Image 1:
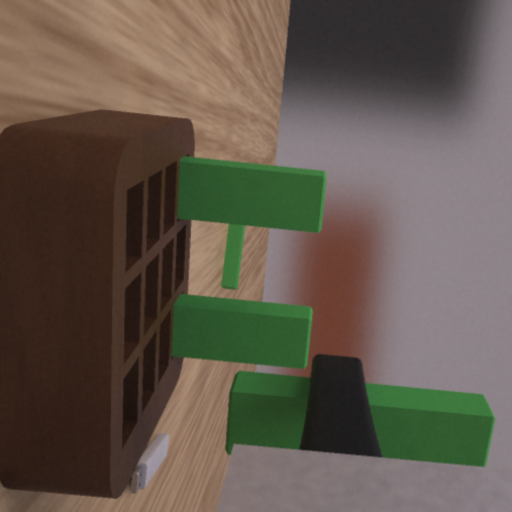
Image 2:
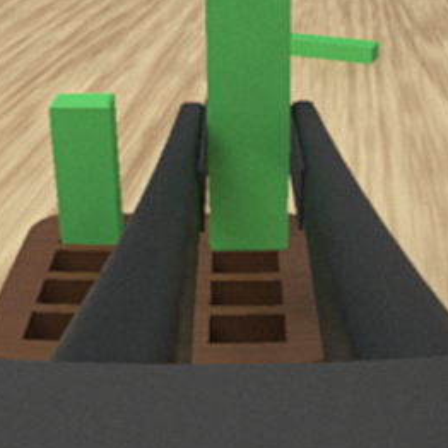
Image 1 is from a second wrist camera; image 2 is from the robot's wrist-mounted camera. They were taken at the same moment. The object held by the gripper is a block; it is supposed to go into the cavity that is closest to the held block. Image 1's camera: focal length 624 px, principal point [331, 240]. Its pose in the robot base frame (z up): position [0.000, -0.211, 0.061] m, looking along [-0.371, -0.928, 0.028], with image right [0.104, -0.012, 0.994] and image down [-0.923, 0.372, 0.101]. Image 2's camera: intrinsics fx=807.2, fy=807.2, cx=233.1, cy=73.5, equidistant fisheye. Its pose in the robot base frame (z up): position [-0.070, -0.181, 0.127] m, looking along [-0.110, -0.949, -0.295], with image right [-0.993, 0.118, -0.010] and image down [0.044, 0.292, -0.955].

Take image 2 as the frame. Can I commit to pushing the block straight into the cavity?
Yes. It's lined up and straight, so guide it straight in.
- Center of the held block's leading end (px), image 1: [230, 411]
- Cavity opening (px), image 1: [130, 401]
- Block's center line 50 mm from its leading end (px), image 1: [449, 432]
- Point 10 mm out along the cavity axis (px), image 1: [175, 406]
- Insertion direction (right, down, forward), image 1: [-0.99, -0.10, -0.03]
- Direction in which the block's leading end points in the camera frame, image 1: [-0.99, -0.10, -0.03]
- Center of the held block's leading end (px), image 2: [248, 240]
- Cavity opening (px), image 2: [247, 328]
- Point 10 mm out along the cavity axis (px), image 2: [247, 290]
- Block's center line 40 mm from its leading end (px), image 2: [247, 54]
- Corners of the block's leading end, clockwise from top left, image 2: [214, 231], [280, 230], [283, 249], [214, 250]
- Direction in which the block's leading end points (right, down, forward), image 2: [0.01, 0.96, 0.29]
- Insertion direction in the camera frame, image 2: [0.01, 0.96, 0.29]
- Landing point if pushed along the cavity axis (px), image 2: [248, 327]
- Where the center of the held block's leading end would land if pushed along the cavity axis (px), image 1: [131, 402]
